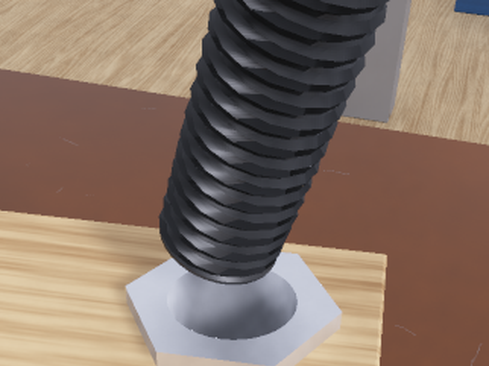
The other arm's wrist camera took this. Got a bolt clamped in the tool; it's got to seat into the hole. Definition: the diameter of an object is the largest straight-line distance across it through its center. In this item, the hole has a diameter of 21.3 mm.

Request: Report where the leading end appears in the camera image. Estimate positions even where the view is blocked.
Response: (218, 240)
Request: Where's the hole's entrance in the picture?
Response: (232, 299)
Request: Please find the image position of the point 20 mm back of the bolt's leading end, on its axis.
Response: (254, 135)
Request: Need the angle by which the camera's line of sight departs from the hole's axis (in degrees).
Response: 55
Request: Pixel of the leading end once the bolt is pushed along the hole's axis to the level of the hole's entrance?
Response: (218, 287)
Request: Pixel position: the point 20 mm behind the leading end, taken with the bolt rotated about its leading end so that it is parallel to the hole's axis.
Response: (219, 113)
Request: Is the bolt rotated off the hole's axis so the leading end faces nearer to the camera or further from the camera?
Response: further
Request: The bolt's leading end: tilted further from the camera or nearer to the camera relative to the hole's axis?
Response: further
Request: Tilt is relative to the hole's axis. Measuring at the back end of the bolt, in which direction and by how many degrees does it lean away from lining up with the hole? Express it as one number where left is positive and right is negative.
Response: -14°
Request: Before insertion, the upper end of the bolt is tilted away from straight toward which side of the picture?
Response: Right
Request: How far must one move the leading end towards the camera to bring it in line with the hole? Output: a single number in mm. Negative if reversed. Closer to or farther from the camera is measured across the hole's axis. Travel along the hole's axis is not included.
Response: 3
